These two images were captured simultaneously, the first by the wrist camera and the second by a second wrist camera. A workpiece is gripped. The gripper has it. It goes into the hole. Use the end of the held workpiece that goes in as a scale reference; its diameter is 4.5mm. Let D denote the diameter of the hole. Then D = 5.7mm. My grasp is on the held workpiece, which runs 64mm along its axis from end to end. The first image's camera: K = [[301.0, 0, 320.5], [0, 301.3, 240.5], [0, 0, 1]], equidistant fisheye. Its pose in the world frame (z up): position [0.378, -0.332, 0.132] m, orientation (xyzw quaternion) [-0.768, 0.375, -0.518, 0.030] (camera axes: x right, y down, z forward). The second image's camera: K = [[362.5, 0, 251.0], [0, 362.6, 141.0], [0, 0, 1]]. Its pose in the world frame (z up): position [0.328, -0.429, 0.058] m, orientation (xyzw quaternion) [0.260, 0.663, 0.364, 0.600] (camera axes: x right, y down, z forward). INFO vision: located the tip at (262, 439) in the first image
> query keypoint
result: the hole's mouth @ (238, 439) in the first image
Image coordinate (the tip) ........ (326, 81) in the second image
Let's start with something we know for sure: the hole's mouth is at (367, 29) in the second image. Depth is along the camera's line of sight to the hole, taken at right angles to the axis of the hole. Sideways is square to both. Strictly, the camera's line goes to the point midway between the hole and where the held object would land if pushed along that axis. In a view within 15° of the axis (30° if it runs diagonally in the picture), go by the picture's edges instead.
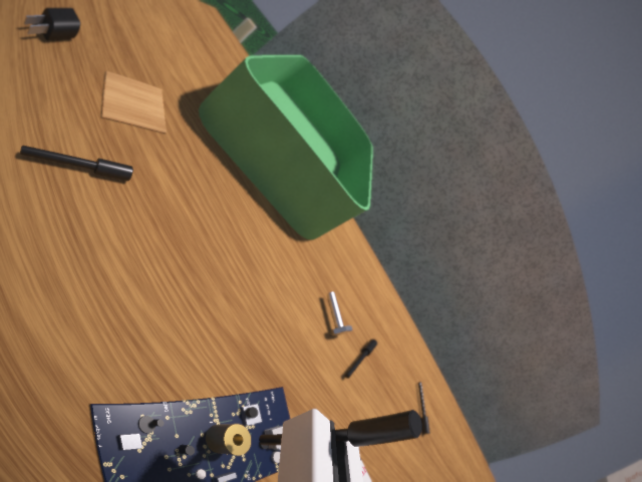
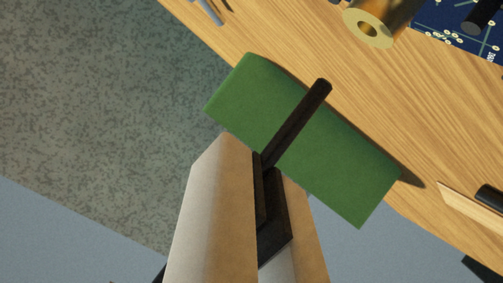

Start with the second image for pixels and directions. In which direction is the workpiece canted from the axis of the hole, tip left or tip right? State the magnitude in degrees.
0°
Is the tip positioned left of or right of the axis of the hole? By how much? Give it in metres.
left, 0.0001 m
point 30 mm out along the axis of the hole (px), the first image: (286, 439)
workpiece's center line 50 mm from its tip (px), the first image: (372, 431)
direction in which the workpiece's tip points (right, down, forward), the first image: [-0.77, 0.44, 0.46]
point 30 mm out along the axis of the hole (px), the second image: (292, 127)
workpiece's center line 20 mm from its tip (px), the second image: (276, 147)
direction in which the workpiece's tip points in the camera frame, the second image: [0.61, -0.80, 0.01]
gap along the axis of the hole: 0.0162 m
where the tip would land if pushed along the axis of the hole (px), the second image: (366, 29)
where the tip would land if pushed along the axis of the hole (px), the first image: (238, 439)
